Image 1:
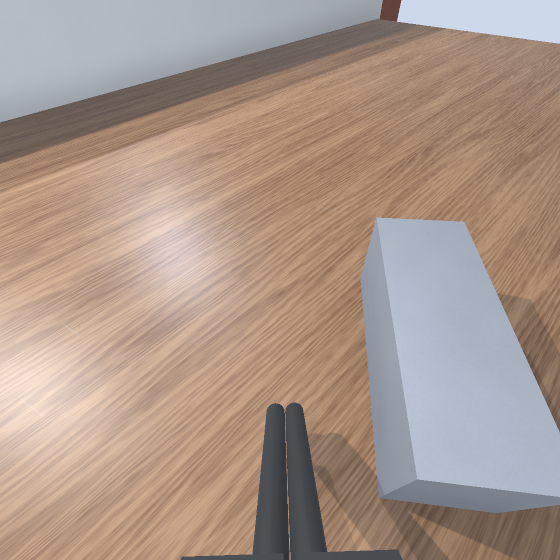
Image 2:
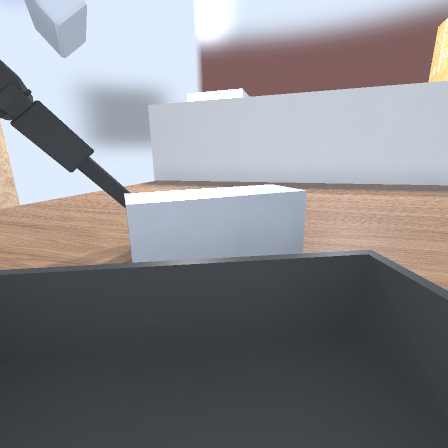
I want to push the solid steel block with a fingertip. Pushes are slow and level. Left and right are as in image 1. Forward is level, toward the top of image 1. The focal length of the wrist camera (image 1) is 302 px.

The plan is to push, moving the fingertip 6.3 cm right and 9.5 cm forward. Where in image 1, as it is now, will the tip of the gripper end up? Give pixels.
[385, 252]

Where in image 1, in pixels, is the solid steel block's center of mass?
[427, 341]

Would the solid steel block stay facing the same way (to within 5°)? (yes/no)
no
